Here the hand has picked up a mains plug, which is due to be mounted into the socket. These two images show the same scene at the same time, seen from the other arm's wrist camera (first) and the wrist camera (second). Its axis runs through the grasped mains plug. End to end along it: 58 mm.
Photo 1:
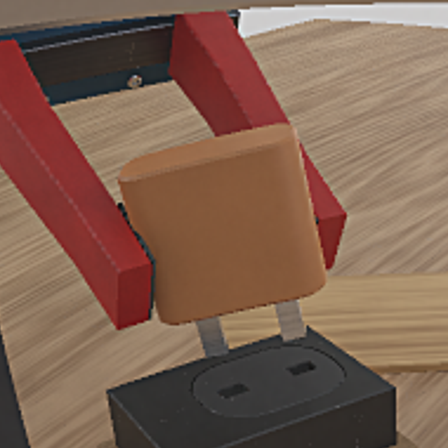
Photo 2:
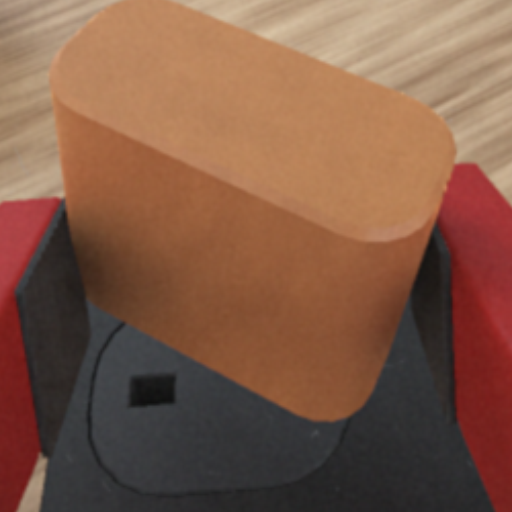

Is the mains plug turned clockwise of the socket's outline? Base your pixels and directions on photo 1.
Yes.

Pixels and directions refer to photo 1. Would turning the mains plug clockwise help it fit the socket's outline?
No.

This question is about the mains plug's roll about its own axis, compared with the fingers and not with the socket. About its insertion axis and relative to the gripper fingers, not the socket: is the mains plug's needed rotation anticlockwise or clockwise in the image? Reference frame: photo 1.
anticlockwise

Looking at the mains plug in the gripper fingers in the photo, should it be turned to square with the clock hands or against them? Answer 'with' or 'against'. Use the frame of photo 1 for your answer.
against

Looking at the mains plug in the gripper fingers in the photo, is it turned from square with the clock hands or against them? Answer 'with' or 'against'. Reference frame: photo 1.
with

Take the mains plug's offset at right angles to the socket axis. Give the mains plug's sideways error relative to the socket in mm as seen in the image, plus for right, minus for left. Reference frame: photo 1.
-2.5 mm

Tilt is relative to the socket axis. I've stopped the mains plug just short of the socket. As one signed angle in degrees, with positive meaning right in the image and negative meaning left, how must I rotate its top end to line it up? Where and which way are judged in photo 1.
9°

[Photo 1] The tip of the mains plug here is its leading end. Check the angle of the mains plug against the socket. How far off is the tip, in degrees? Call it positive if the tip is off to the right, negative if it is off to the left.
+9°
